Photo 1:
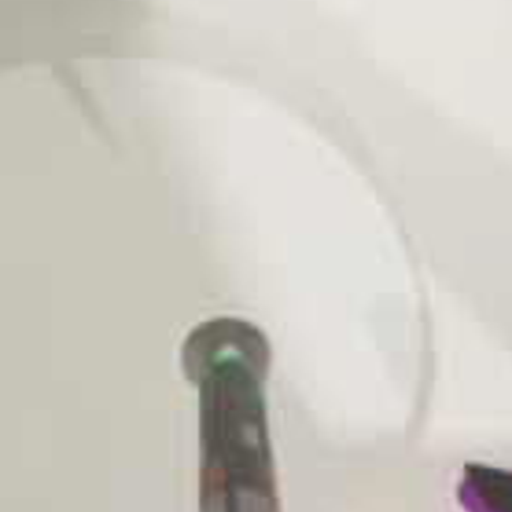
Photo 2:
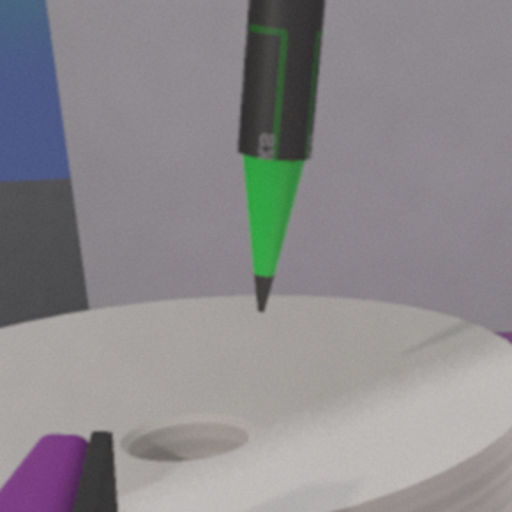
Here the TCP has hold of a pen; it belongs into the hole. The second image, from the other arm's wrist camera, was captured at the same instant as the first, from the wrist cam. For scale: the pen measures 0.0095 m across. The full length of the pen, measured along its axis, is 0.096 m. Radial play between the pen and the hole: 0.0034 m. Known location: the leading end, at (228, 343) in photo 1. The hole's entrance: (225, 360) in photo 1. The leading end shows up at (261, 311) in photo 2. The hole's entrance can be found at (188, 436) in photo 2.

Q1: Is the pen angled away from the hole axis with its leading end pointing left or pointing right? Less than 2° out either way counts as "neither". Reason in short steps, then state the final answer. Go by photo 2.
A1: Leading end at (261, 311)
30 mm back along its center line: (280, 77)
If it were straight, that would be at (238, 77)
The difference has a component of 42.0 px right
At about 8.03 px/mm, that's 42.0 / 8.03 = 5.2 mm
Its back end leans asin(5.2 / 30) = 10° that way, so its leading end points left
=> Left
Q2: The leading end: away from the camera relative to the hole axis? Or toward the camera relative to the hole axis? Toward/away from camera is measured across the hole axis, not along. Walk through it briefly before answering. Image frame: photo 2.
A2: Photo 2: leading end at (261, 311), hole at (188, 436)
Photo 1: leading end at (228, 343), hole at (225, 360)
Let g be the gap along the axis, d the offset away from photo 2's camera, and s the offset to the right in photo 2
s ≈ 11.4 mm
In photo 2 it looks 15.2 mm out along the axis: 0.94 g + 0.33 d - 0.01 s = 15.2
In photo 1 it looks 0.3 mm across the axis (right is positive): -0.97 d + 0.23 s = 0.3
Solving: g = 15.5 mm, d = 2.4 mm
=> Away
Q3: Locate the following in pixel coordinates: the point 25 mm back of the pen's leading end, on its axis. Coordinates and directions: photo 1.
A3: (231, 398)
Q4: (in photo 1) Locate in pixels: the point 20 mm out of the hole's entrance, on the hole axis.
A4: (223, 419)
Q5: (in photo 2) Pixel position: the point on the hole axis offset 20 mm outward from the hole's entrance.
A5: (170, 291)
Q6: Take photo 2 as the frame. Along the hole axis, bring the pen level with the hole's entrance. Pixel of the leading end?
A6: (271, 422)
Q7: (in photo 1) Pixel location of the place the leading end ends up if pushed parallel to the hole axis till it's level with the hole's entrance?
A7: (229, 301)
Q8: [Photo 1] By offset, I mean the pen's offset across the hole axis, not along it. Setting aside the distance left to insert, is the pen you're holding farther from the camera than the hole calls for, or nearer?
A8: Nearer
